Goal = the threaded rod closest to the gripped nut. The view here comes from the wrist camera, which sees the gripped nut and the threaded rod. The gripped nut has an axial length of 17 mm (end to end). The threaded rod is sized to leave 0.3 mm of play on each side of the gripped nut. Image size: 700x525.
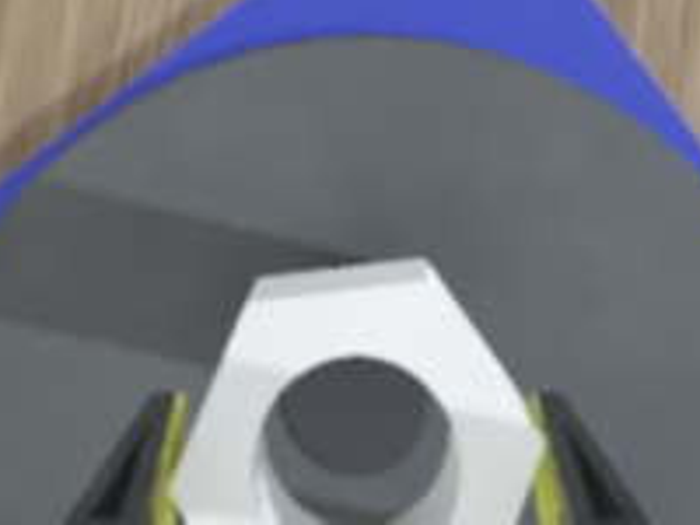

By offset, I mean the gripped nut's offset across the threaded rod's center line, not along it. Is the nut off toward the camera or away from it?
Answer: toward

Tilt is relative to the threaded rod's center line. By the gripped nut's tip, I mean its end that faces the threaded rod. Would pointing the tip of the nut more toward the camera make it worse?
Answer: No

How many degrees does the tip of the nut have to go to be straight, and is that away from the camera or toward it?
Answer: 3.9°, toward the camera
